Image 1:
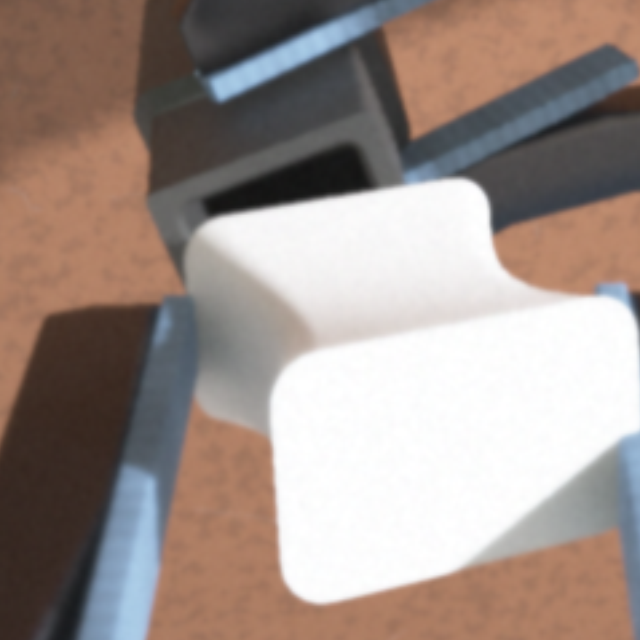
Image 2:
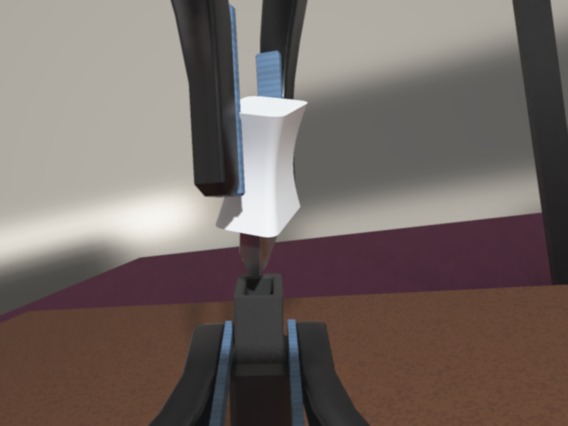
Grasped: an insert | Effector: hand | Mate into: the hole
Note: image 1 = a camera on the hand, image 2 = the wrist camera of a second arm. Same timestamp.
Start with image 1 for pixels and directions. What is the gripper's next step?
Tilt the insert's tail end 12 degrees to the left and 7 degrees further from the camera, pivoting on its tip. Twist it 19 degrees anticlockwise, as seen from its tail end. Then slide it straight in.
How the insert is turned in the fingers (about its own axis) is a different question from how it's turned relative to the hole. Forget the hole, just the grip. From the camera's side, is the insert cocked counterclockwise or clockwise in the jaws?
counterclockwise
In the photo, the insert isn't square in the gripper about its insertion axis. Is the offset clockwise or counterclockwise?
Counterclockwise
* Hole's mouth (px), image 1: [282, 213]
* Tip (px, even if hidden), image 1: [292, 233]
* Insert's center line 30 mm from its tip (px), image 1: [431, 404]
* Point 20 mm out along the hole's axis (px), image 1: [295, 361]
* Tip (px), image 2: [258, 270]
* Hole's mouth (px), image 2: [259, 284]
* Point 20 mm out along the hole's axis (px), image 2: [257, 193]
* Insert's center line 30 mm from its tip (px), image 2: [263, 133]
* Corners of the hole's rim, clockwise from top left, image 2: [246, 276], [273, 276], [273, 294], [243, 294]
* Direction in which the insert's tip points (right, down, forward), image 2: [-0.05, 0.92, 0.38]
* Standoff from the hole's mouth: 3.4 mm
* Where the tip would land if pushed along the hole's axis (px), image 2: [258, 285]
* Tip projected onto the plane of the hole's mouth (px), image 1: [290, 211]
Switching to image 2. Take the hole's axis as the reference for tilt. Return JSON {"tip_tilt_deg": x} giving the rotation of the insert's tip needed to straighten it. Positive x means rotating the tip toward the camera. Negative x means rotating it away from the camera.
{"tip_tilt_deg": 14}
